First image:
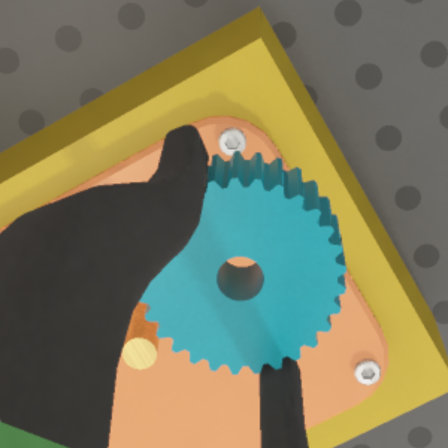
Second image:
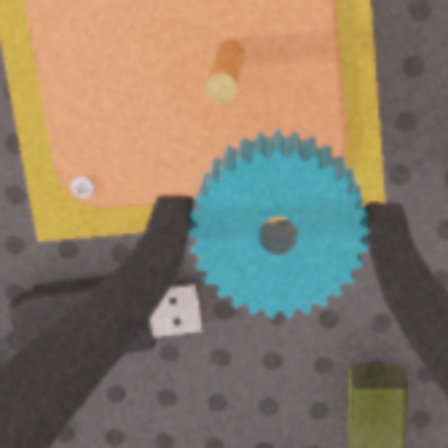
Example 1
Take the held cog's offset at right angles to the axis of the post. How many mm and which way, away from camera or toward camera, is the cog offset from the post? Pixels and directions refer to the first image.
18.8 mm toward the camera.
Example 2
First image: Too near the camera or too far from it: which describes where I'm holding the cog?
Too near the camera.
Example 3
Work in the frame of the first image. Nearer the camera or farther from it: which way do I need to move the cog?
Farther from it.
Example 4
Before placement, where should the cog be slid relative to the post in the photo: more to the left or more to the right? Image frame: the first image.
It should be slid more to the left.
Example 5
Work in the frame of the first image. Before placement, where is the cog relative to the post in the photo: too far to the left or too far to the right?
It's too far to the right.
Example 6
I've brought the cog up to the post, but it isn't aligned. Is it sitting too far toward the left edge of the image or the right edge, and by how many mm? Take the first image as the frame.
The right edge, 12.9 mm
